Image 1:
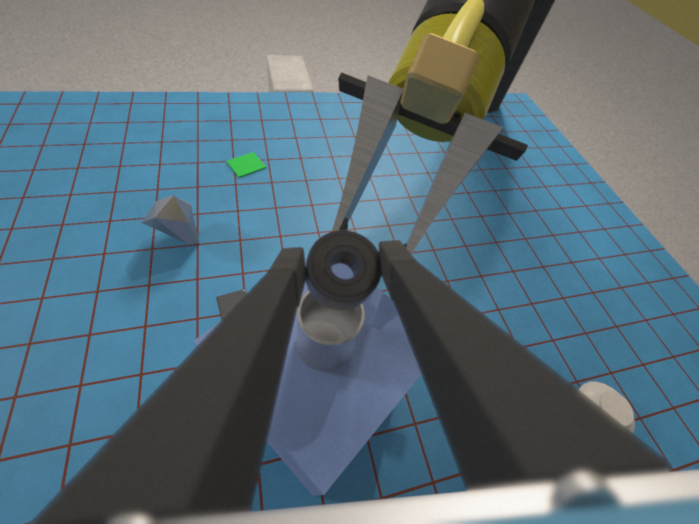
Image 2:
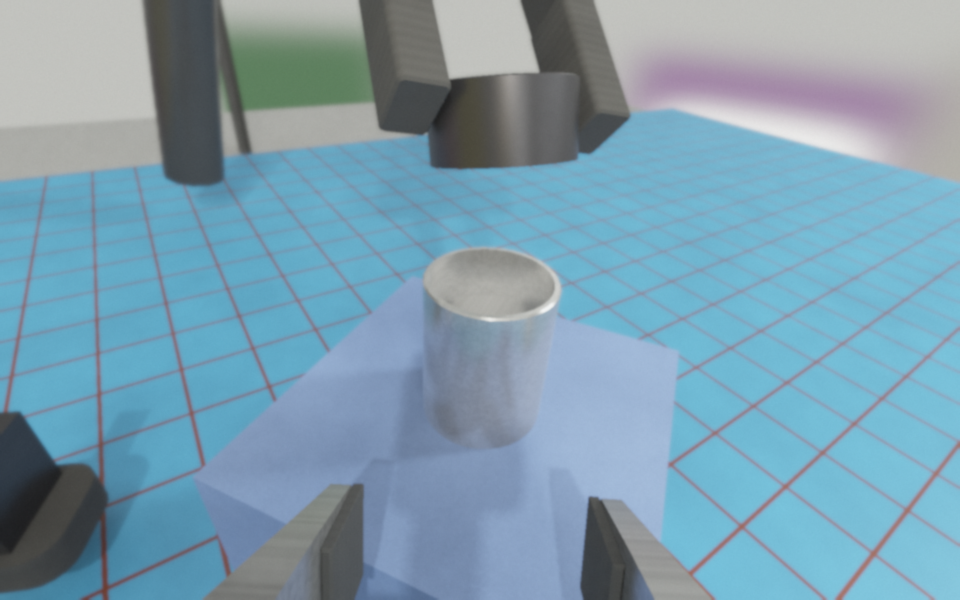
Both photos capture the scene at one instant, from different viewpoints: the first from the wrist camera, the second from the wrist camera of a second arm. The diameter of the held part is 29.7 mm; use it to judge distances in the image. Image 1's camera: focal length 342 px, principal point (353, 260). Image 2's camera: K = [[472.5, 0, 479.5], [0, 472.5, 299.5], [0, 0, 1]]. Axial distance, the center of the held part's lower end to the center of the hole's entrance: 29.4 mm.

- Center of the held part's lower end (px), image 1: (340, 275)
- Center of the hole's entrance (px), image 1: (331, 311)
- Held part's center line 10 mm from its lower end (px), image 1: (343, 268)
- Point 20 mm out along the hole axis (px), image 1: (335, 292)
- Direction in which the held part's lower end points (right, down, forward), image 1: [-0.16, 0.33, 0.93]
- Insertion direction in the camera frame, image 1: [-0.14, 0.56, 0.81]
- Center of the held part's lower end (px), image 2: (503, 161)
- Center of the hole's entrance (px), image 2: (492, 278)
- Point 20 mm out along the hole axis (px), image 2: (499, 200)
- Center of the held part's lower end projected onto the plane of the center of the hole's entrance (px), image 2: (492, 284)
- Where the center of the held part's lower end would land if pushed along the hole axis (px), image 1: (333, 307)

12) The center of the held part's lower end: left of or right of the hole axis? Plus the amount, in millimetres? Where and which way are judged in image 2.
Right, 0.2 mm

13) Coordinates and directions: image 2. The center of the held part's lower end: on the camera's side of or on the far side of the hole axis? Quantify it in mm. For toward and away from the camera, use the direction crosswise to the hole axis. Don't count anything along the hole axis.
Camera's side, 2.9 mm

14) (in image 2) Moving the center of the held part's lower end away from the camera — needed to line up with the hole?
Yes

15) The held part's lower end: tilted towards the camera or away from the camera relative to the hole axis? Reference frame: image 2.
Towards

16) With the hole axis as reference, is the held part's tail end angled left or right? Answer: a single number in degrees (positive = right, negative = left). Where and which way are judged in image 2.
-7

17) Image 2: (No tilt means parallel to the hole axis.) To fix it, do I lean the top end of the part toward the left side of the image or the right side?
Right side
